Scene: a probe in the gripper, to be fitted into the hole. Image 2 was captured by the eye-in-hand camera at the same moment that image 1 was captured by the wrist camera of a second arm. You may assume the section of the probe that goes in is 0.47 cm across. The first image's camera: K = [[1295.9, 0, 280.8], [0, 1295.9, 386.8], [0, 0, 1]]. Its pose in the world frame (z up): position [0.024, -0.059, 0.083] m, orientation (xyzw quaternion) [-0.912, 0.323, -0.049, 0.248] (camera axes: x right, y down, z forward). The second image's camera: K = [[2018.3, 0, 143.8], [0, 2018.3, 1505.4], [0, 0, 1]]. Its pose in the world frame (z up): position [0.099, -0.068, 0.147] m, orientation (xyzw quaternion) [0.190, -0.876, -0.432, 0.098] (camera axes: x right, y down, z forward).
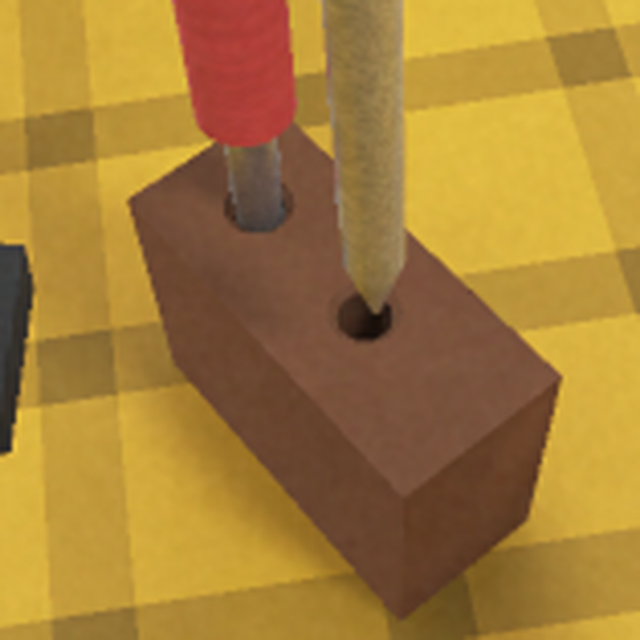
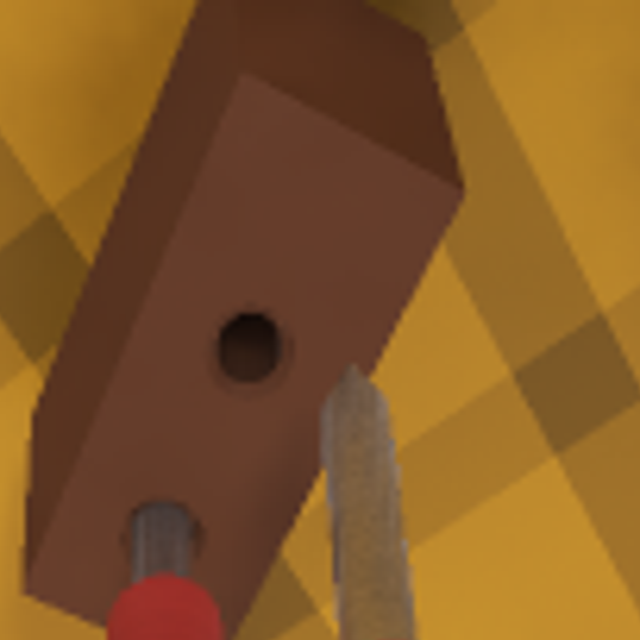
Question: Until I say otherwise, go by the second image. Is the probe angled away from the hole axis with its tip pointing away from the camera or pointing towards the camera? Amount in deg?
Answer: 1.5° towards
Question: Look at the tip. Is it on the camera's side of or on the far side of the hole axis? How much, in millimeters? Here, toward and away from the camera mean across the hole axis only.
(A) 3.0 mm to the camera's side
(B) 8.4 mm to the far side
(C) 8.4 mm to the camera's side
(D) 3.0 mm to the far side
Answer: A
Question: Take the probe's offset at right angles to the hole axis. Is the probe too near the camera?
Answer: Yes
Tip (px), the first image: (376, 309)
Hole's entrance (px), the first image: (364, 312)
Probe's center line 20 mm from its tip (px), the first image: (368, 138)
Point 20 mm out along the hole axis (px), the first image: (361, 172)
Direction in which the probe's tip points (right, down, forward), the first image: [0.09, 0.51, 0.86]
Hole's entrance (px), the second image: (249, 353)
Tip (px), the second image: (350, 368)
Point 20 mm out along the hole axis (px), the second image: (260, 481)
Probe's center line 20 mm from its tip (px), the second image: (365, 517)
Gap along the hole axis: 12.4 mm
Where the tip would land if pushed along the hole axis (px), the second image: (338, 292)
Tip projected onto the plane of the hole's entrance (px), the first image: (377, 386)
